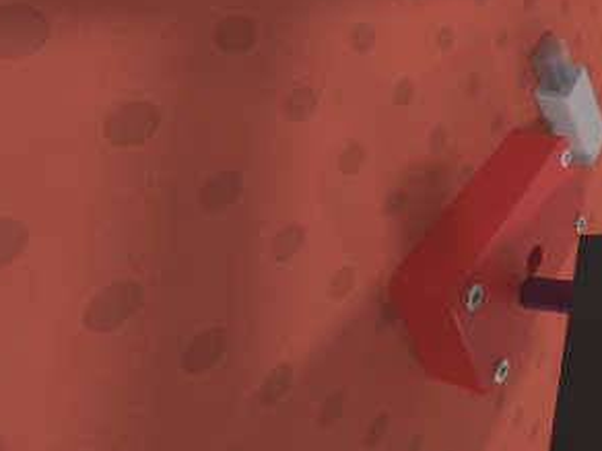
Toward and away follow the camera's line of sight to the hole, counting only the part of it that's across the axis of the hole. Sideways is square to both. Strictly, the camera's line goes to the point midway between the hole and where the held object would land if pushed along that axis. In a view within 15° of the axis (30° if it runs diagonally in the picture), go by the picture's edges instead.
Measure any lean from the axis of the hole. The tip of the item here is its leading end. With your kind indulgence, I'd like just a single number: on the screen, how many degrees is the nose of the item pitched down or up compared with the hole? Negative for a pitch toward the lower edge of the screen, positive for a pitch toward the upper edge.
-6°
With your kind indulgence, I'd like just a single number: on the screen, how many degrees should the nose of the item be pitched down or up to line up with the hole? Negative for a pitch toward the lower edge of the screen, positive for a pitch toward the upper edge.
+6°
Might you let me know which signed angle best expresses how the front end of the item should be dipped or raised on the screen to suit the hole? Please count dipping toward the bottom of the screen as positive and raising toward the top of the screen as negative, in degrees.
-6°
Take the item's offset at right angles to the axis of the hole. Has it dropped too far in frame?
Yes
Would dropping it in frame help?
No
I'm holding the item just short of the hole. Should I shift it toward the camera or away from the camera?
I should shift it away from the camera.
